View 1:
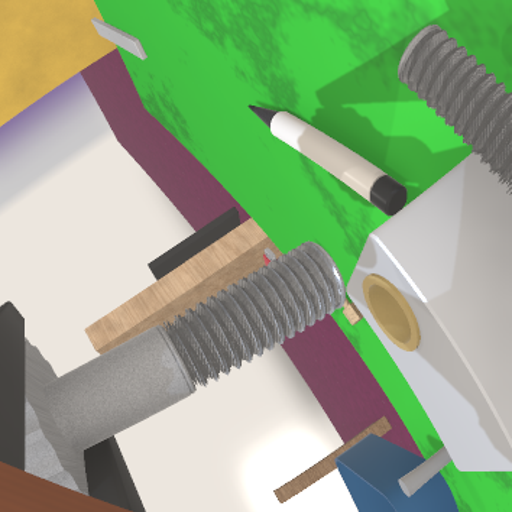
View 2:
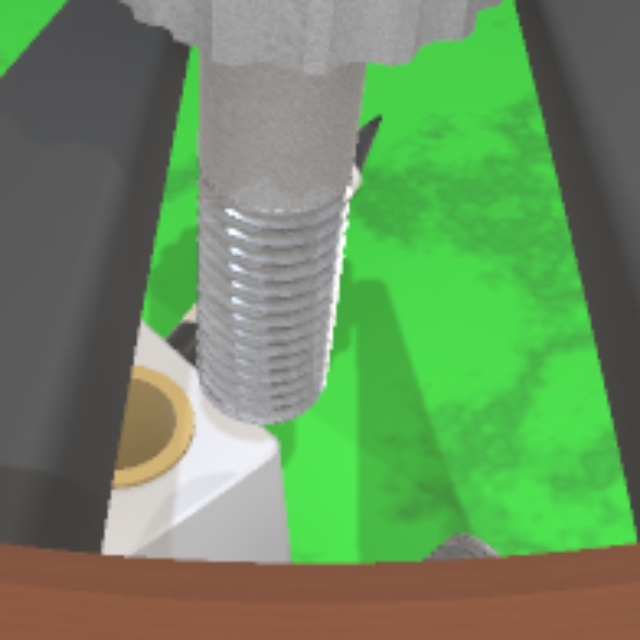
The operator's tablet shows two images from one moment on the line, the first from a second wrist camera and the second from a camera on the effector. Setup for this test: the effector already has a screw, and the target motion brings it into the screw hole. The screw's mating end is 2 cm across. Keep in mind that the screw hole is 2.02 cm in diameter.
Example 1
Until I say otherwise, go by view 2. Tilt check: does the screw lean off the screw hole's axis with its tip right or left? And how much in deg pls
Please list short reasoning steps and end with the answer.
Tip at [261, 376]
50 mm back along its center line: [277, 135]
If it were straight, that would be at [236, 125]
The difference has a component of 37.4 px right
At about 8.08 px/mm, that's 37.4 / 8.08 = 4.6 mm
Its tail end leans asin(4.6 / 50) = 5° that way, so its tip points left
Answer: 5° left

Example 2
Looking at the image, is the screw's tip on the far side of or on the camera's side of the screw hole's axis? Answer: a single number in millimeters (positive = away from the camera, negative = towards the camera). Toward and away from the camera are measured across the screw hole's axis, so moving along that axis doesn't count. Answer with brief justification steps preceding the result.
View 2: tip at [261, 376], screw hole at [115, 422]
View 1: tip at [324, 273], screw hole at [389, 314]
Let g be the gap along the axis, d the offset away from view 2's camera, and s the offset to the right in view 2
s ≈ 24.1 mm
In view 2 it looks 1.7 mm out along the axis: 0.61 g + 0.79 d - 0.08 s = 1.7
In view 1 it looks 7.9 mm out along the axis: 0.92 g + 0.36 d - 0.17 s = 7.9
Solving: g = 16.1 mm, d = -7.8 mm
Answer: -7.8

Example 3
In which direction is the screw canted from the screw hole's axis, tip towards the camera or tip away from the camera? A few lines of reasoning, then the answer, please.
Tip at [261, 376]
50 mm back along its center line: [277, 135]
If it were straight, that would be at [236, 125]
The difference has a component of 14.3 px towards the camera
At about 5.05 px/mm, that's 14.3 / 5.05 = 2.8 mm
Its tail end leans asin(2.8 / 50) = 3° that way, so its tip points away from the camera
Answer: away
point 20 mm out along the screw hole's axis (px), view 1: [339, 352]
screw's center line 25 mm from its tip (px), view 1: [247, 319]
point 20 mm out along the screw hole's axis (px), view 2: [96, 347]
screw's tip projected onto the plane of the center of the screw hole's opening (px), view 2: [267, 434]
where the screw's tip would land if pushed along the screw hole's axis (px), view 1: [367, 242]
